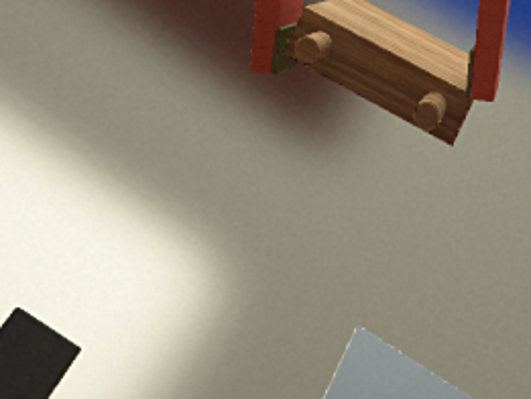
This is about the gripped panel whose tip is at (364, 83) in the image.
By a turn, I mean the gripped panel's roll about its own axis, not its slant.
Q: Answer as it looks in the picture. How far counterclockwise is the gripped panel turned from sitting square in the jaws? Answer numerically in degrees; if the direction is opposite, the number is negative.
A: -20
